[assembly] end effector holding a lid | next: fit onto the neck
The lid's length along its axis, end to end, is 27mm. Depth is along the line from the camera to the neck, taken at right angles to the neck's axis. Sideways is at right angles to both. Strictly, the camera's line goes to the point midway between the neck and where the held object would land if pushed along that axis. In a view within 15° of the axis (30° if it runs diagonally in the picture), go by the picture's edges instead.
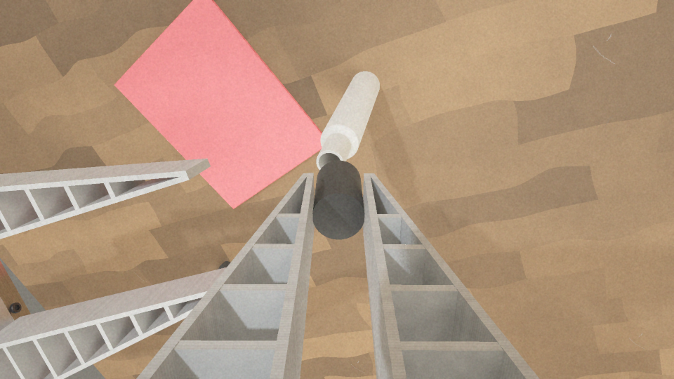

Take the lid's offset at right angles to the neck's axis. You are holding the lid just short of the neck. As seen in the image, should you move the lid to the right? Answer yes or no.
No
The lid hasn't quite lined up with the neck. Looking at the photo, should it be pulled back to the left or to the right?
It should be pulled back to the left.
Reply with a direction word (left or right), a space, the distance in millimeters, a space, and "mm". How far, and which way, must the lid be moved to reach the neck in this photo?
left 5.5 mm
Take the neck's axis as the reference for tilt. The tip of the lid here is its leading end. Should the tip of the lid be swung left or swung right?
It should be swung right.
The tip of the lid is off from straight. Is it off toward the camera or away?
away
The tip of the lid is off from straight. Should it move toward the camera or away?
toward
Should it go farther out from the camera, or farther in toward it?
Farther out from the camera, 4.7 mm.
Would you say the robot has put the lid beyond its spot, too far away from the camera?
No
